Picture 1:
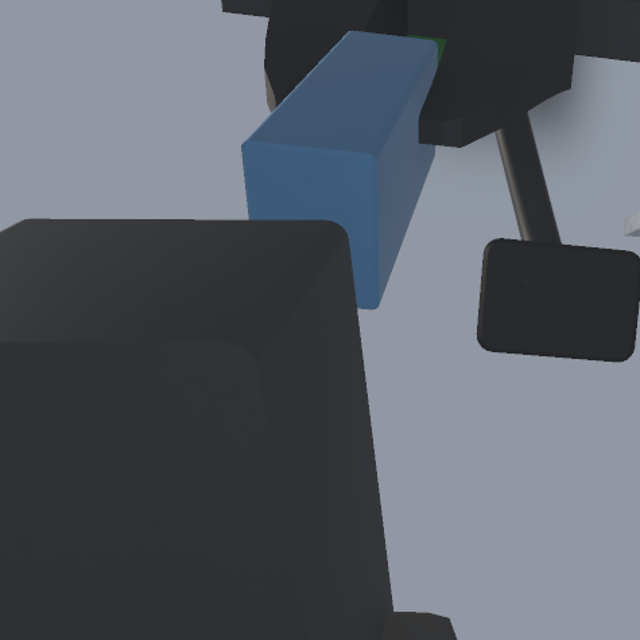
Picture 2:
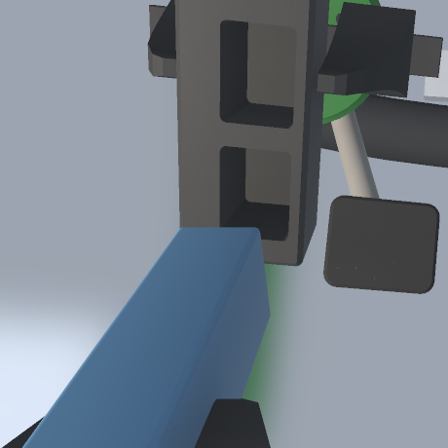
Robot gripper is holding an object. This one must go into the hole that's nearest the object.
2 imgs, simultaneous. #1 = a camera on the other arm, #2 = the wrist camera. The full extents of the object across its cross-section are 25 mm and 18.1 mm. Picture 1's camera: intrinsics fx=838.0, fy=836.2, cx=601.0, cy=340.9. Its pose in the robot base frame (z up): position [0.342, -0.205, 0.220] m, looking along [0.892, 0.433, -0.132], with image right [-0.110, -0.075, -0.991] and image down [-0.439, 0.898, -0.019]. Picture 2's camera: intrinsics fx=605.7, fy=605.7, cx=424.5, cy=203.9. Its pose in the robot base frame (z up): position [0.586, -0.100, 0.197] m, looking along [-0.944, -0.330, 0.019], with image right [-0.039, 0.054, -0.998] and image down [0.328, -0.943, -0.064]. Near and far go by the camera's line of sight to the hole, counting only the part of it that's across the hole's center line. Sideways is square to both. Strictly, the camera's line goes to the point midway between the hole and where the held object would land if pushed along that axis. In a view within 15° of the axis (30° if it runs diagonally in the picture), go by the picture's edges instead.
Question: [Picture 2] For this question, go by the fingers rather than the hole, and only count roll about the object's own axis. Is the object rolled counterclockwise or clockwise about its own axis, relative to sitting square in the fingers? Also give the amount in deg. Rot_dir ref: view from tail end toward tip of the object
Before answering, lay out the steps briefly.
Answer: Across its tip, its midline runs from [190, 273] to [263, 273]
Square in the fingers, that would run from [190, 273] to [263, 273]
So it's rolled about 0°
Answer: 0°
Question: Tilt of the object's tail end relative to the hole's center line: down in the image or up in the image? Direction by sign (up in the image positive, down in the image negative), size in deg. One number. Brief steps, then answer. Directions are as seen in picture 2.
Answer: Tip at [226, 273]
30 mm back along its center line: [183, 360]
If it were straight, that would be at [182, 344]
The difference has a component of 16.8 px down in the image
At about 4.67 px/mm, that's 16.8 / 4.67 = 3.6 mm
Its tail end leans asin(3.6 / 30) = 7° that way, so its tip points up in the image
Answer: -7
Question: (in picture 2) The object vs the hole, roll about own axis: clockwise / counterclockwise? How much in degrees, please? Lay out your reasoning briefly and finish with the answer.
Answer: Across its tip, its midline runs from [190, 273] to [263, 273]
Matched to the hole, that would run from [189, 270] to [263, 276]
So it's rolled about 6° counterclockwise
Answer: 6° counterclockwise
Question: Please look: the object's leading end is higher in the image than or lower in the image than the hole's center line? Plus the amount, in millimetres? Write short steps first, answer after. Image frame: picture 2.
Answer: Tip at [226, 273], hole at [254, 195]
Gap along the axis ≈ 29.3 mm
Pushed straight in, it lands at [255, 227]
Its miss has a component of 32.2 px down in the image
Scale that way ≈ 3.43 px/mm
Offset = 32.2 / 3.43 = 9.4 mm
Answer: 9.4 mm lower
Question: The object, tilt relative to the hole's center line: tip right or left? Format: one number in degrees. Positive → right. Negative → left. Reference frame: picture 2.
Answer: 1
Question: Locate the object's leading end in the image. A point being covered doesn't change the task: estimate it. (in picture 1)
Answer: [313, 232]
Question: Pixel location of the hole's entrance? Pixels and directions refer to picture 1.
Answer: [252, 389]
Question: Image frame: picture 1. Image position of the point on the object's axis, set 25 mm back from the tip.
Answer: [350, 168]
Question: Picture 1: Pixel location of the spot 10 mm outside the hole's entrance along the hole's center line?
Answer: [278, 351]
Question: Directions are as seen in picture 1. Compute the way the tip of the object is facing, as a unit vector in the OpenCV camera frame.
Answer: [0.04, 0.54, -0.84]
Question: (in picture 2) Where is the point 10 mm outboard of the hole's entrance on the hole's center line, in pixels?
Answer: [246, 207]
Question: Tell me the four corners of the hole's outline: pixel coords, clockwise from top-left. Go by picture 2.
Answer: [219, 145], [291, 152], [288, 241], [219, 235]
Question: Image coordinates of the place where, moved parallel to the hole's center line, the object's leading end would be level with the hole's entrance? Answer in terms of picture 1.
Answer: [241, 315]
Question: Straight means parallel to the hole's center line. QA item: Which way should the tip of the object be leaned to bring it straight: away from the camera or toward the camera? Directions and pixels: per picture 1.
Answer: The tip should be leaned 5° toward the camera.
